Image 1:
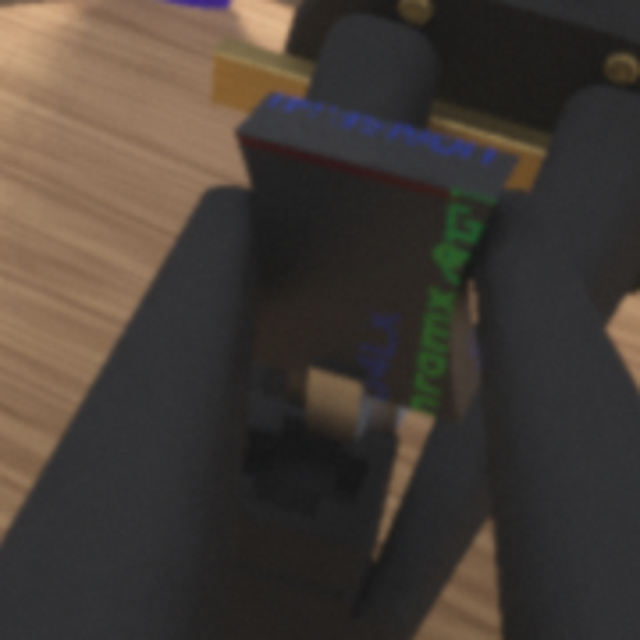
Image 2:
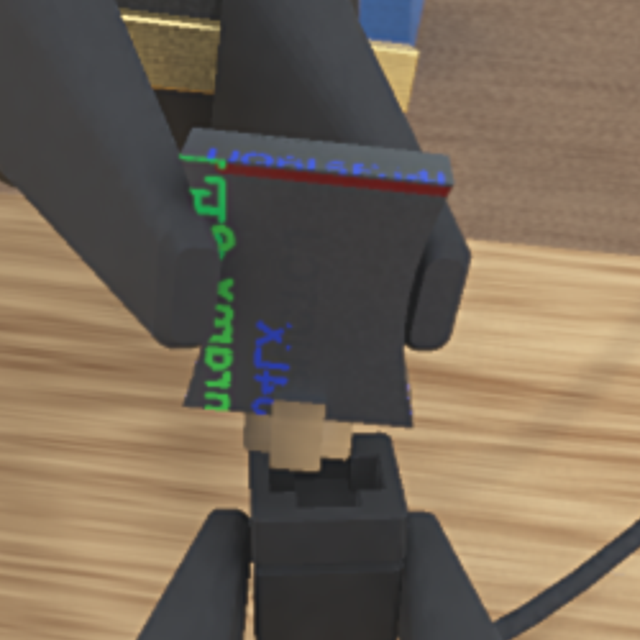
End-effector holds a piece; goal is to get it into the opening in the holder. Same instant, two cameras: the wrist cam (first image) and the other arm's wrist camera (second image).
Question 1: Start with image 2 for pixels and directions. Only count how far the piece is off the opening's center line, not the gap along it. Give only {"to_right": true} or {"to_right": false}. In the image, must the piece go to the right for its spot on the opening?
{"to_right": true}
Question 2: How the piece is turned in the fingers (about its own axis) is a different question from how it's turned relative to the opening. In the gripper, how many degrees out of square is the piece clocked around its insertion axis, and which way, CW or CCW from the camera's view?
20° CW
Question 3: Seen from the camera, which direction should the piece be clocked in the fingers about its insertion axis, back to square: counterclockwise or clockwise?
counterclockwise
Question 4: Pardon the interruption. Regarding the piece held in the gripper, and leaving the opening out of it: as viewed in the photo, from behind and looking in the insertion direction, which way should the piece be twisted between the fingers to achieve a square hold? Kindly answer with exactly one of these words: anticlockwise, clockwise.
anticlockwise
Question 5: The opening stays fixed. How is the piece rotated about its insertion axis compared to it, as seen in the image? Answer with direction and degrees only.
clockwise 7 degrees
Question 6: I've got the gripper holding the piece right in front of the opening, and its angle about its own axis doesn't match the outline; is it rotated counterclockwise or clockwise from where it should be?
It's rotated 7° clockwise from where it should be.
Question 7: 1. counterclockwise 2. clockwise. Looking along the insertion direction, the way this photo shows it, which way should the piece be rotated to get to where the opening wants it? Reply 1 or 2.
1
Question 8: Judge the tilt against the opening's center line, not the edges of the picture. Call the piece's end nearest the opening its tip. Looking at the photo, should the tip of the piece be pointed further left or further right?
It should be pointed further right.
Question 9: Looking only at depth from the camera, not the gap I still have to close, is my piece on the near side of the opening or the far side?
It's on the near side.
